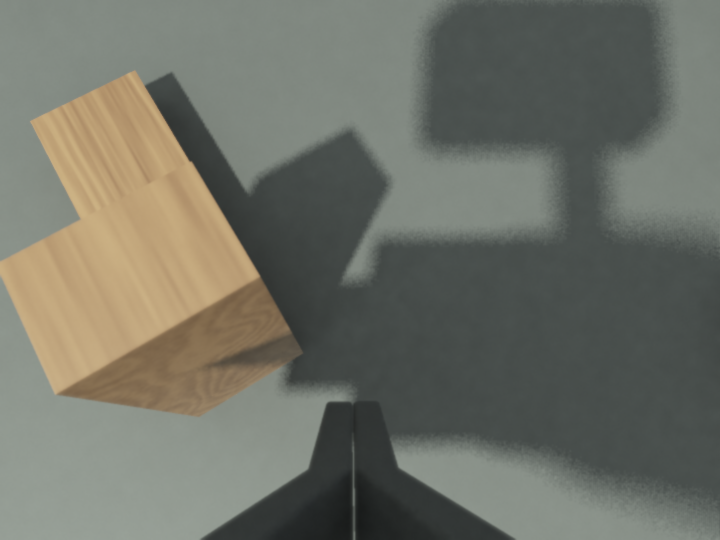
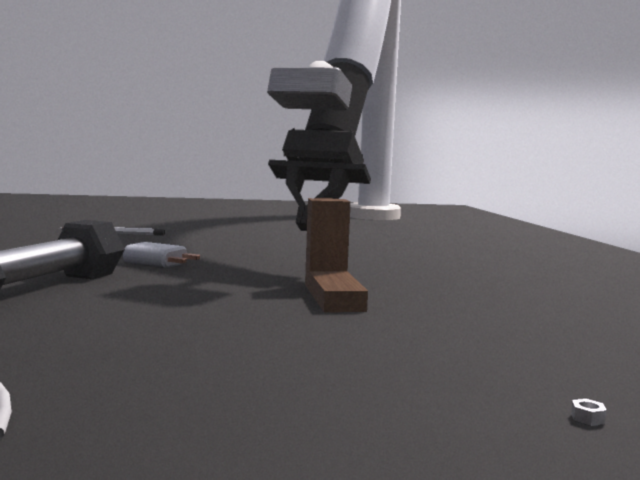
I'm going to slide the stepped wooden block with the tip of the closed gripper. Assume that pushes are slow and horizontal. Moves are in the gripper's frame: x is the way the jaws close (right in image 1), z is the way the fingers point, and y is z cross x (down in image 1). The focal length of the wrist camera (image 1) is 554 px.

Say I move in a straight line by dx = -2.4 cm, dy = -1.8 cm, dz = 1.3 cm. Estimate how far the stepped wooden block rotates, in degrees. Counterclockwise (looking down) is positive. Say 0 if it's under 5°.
0

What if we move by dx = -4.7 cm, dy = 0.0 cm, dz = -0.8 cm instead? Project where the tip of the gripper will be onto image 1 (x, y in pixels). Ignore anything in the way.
(68, 469)
